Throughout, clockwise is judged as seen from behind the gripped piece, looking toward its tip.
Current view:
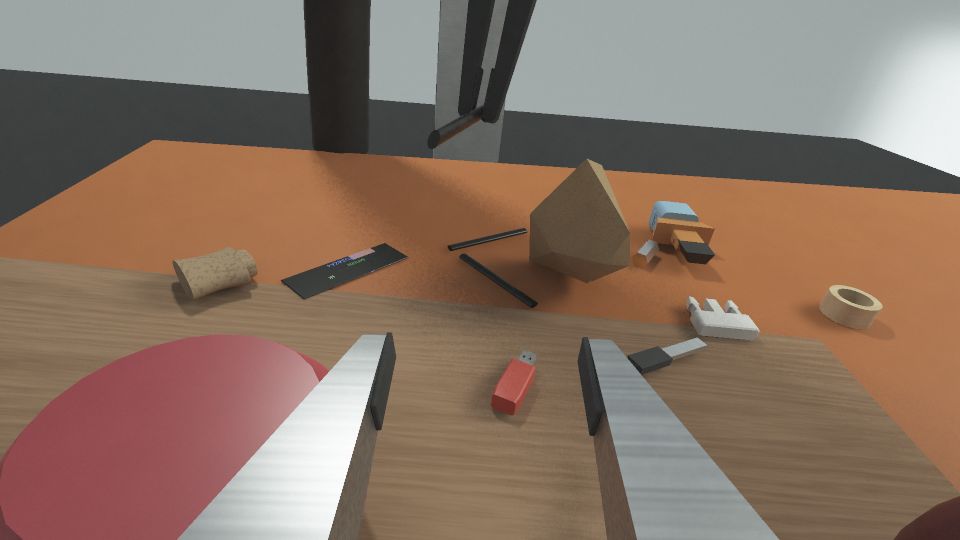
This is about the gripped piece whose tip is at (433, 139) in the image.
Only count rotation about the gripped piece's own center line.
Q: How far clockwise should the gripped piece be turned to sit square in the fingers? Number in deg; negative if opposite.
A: +20
